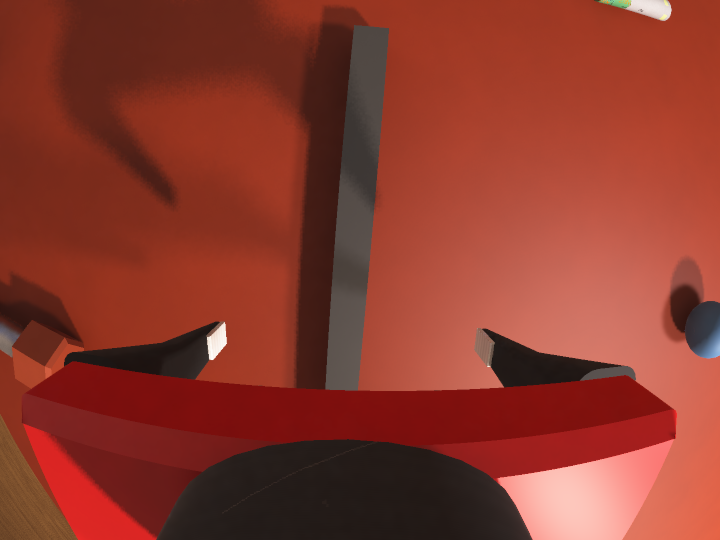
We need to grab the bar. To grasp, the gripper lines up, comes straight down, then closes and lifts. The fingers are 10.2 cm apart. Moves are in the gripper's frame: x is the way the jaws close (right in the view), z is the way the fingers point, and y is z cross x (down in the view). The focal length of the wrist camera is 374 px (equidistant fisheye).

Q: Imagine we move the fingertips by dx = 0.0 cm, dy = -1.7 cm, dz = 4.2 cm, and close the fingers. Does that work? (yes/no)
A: yes

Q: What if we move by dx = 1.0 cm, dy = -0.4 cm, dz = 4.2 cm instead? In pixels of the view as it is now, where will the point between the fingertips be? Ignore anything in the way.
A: [372, 300]

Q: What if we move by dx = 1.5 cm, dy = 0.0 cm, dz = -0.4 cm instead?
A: [388, 342]
